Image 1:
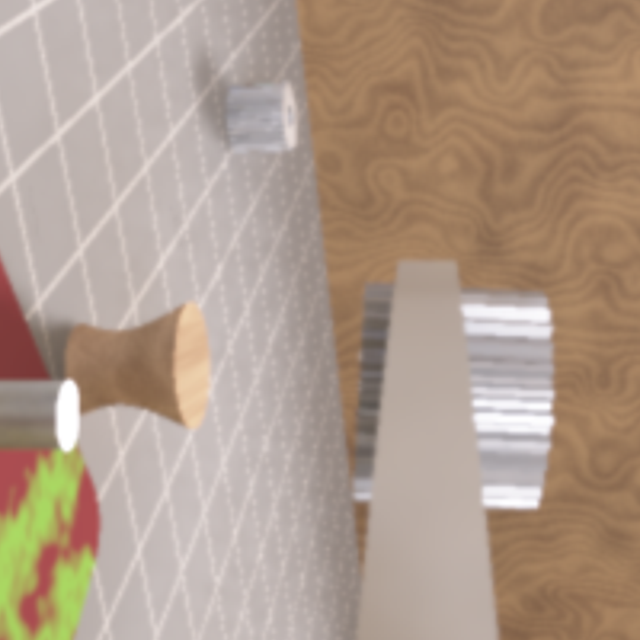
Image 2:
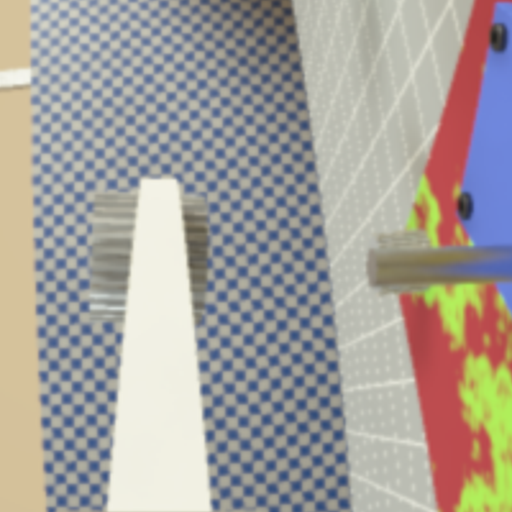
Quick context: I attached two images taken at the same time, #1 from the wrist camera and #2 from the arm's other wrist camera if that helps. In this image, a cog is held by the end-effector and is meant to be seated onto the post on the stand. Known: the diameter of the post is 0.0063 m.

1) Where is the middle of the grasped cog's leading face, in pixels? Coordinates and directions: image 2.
(200, 260)
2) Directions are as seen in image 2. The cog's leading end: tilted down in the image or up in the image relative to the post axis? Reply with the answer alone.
Down
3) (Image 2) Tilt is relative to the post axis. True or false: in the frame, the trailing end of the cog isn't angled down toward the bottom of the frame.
True
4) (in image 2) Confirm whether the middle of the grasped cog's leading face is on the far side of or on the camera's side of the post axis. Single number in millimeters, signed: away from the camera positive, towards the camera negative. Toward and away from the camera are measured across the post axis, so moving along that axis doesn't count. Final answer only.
1.9
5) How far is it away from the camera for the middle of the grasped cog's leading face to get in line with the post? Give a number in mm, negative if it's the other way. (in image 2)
-1.9
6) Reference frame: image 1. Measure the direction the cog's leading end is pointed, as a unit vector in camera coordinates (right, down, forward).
[-1.00, -0.05, -0.05]
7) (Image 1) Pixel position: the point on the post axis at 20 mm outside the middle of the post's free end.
(283, 415)
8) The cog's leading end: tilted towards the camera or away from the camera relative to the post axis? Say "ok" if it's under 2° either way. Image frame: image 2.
Away
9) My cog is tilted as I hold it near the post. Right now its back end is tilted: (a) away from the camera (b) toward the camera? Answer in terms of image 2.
b
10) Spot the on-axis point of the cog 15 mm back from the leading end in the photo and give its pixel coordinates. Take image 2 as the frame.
(104, 256)
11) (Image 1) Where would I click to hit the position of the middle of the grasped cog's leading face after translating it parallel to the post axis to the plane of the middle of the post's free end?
(71, 390)
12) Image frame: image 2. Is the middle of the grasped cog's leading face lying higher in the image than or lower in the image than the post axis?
Higher
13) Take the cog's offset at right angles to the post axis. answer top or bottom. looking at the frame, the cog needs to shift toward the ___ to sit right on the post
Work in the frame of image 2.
bottom
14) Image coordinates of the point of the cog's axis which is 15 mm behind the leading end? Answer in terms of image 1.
(517, 398)
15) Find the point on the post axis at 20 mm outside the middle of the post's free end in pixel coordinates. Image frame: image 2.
(246, 270)
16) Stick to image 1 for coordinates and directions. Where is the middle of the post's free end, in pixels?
(68, 415)
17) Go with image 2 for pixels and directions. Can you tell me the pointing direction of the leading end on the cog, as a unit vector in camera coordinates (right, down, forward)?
[1.00, 0.04, 0.06]
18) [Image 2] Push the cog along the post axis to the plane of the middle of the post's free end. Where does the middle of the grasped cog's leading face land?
(368, 258)
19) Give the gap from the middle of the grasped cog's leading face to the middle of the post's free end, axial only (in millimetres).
27.0 mm
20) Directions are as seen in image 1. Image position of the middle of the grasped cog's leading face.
(358, 390)
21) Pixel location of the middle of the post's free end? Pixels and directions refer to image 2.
(371, 267)
